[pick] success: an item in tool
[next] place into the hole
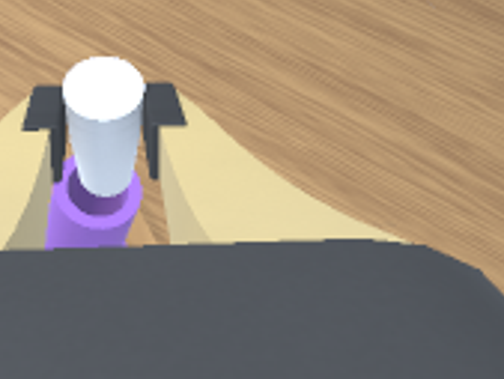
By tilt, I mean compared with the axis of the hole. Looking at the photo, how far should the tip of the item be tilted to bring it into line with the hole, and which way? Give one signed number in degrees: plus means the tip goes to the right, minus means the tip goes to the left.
-9.4°

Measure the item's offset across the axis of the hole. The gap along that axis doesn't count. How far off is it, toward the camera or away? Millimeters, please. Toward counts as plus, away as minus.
+3.0 mm
